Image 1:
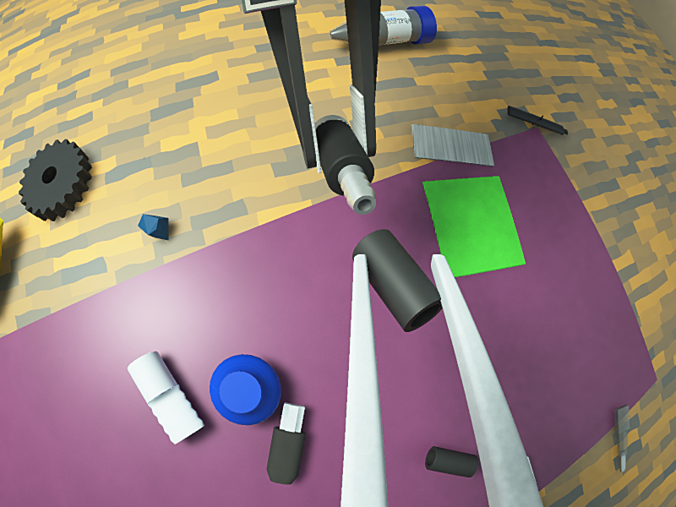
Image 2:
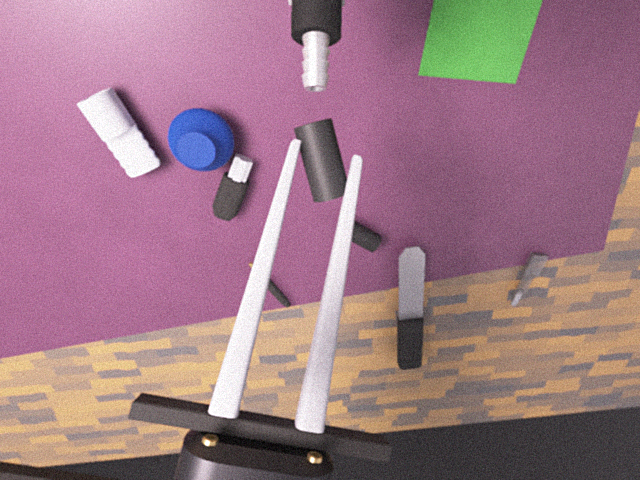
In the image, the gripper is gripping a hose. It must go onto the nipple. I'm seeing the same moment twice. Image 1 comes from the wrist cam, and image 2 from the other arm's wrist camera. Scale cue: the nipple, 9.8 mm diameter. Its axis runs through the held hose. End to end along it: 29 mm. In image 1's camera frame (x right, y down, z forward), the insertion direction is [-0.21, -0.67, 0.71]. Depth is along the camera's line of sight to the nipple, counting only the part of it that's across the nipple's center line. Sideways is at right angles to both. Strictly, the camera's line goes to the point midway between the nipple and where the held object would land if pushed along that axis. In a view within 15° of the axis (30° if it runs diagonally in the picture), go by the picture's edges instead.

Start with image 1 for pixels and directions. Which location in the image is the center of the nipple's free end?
(364, 205)
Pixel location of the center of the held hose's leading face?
(371, 245)
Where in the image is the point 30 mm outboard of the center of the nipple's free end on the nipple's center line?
(395, 271)
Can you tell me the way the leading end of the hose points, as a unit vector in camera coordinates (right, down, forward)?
[-0.49, -0.70, 0.52]
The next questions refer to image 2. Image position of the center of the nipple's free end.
(315, 88)
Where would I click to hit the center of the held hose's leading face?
(312, 123)
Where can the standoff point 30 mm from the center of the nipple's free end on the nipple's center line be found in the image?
(314, 173)
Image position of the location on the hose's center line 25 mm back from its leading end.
(329, 187)
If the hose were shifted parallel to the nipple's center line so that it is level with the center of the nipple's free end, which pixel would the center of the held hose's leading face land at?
(313, 96)
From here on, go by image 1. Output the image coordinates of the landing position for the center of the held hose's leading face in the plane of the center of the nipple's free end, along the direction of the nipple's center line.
(363, 226)
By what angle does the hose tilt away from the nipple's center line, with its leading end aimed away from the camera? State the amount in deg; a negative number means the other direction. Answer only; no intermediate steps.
-15
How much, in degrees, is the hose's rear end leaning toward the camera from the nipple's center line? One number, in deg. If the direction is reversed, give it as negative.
-15
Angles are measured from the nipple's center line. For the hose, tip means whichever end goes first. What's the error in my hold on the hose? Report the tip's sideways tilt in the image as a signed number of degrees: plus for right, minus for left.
-13°
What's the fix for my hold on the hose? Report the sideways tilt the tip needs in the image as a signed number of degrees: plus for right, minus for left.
13°
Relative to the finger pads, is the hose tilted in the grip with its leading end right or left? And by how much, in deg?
Left, 29 degrees
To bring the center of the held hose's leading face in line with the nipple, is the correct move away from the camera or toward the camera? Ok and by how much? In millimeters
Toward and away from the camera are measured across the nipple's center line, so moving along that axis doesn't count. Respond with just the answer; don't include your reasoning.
Toward, 8.1 mm
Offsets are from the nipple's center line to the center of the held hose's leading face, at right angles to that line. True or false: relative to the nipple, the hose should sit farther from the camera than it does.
False
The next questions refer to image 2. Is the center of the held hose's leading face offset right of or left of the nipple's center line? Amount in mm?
Left, 0.8 mm
